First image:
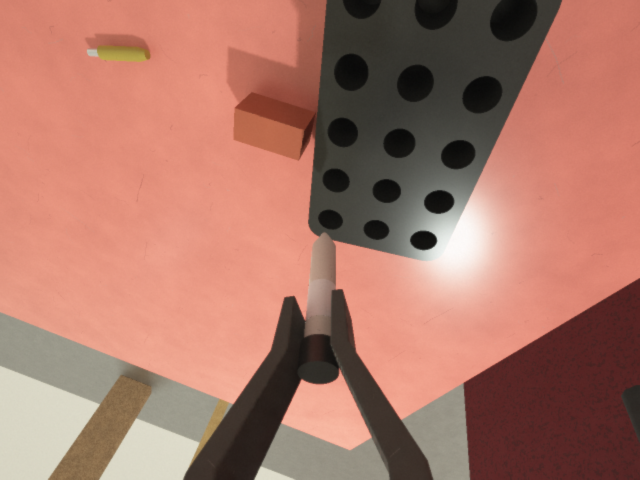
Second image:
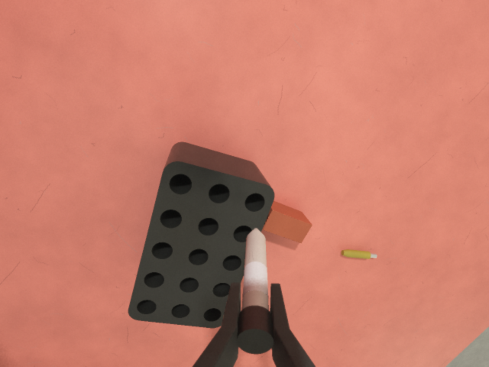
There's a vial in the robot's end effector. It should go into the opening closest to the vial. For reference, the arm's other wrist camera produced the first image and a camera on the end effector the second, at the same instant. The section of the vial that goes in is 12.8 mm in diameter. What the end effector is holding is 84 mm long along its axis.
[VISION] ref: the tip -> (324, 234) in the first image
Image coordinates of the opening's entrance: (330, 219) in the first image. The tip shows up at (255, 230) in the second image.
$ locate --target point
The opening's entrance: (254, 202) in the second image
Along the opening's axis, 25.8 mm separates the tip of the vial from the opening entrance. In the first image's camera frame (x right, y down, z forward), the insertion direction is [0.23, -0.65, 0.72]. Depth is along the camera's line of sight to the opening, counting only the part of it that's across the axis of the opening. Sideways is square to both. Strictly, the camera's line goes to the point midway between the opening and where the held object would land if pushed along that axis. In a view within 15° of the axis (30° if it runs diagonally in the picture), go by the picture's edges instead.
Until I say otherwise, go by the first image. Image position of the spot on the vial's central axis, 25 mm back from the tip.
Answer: (323, 264)

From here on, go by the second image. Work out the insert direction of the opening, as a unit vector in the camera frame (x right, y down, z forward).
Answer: [-0.17, -0.36, 0.92]

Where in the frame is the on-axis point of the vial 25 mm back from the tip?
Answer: (255, 252)

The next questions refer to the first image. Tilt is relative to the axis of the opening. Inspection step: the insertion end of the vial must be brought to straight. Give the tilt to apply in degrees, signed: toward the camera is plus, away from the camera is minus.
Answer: 7.0°

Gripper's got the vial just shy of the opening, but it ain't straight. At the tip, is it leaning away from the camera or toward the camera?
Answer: Away

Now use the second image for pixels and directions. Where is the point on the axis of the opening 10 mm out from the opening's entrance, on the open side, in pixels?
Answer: (257, 208)

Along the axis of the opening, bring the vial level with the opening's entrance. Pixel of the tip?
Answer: (249, 213)

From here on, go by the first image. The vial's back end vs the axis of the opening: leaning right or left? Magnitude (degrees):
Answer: 9.9° right

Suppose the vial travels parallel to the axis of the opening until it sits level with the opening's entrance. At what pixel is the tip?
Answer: (334, 207)

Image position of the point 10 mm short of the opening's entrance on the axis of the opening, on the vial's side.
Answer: (326, 229)

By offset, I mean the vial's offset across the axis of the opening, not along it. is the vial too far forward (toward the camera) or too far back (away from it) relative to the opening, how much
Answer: too far forward, 10.1 mm

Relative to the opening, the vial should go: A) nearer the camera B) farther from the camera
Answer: B
